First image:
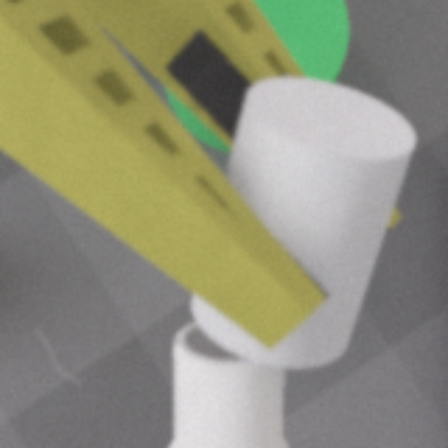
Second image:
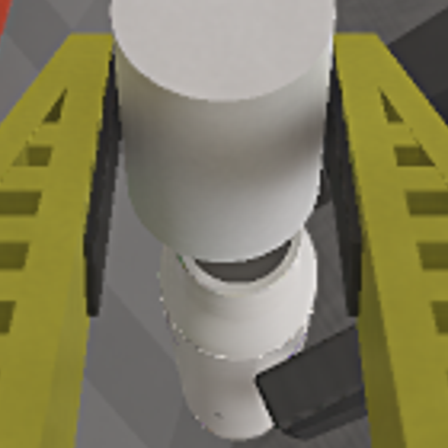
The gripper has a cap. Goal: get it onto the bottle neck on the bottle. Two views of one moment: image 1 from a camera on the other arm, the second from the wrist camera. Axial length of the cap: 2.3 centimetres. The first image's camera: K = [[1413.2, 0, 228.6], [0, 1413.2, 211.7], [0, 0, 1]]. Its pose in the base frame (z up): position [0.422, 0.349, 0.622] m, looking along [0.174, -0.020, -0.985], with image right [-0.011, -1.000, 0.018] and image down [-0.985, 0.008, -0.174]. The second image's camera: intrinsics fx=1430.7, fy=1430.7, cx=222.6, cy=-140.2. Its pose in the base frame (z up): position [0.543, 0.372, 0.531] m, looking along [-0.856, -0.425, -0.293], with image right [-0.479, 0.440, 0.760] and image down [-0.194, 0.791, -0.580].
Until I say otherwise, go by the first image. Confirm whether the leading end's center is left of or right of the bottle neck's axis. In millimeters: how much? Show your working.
Leading end at (269, 321), bottle neck at (229, 339)
Gap along the axis ≈ 2.2 mm
Pushed straight on, it lands at (269, 341)
Its miss has a component of 40.3 px right
Scale that way ≈ 9.91 px/mm
Offset = 40.3 / 9.91 = 4.1 mm
Answer: Right, 4.1 mm
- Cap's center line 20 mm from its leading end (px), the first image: (322, 147)
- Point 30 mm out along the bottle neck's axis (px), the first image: (229, 50)
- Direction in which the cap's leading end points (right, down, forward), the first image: [-0.23, 0.85, 0.46]
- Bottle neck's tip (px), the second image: (238, 228)
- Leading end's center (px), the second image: (223, 175)
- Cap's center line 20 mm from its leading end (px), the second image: (223, 32)
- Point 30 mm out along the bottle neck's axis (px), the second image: (239, 116)
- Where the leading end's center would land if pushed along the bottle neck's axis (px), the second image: (223, 182)
